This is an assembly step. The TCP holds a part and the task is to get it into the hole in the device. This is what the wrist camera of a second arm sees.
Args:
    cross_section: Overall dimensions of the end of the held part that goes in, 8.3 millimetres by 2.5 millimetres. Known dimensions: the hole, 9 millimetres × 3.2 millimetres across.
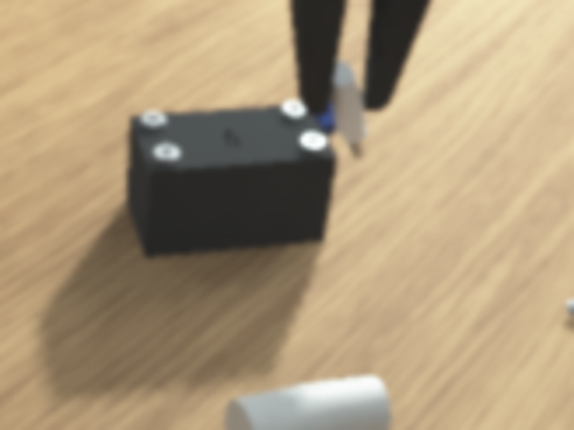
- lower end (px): [355, 148]
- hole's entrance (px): [231, 138]
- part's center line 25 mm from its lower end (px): [342, 78]
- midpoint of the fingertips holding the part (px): [344, 109]
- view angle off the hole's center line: 58°
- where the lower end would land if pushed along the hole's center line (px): [350, 174]
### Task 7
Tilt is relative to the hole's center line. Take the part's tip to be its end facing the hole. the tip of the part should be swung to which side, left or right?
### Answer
left
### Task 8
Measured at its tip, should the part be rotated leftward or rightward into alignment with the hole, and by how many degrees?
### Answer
Leftward, 14°
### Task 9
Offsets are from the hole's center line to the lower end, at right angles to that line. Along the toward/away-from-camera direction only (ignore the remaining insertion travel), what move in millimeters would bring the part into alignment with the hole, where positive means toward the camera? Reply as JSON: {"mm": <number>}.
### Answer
{"mm": -10}
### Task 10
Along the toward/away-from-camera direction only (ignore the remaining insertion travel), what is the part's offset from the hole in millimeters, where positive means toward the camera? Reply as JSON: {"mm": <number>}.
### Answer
{"mm": 10}
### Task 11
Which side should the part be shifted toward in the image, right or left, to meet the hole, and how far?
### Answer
Left, 33 mm
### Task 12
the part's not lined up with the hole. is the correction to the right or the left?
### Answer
to the left
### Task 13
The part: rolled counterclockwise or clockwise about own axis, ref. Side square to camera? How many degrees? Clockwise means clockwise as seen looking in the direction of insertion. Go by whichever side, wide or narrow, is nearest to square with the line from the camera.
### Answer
Hard to tell from this view: probably between 31° clockwise and 19° counterclockwise. A closer look or another angle would help.
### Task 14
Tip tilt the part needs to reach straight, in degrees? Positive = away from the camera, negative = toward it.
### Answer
-16°
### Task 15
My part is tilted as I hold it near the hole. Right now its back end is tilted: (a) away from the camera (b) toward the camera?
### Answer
b
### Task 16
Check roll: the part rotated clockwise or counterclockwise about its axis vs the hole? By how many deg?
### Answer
Can't tell exactly from this view: probably between 11° clockwise and 38° counterclockwise. I'd look again from closer, or from another side.
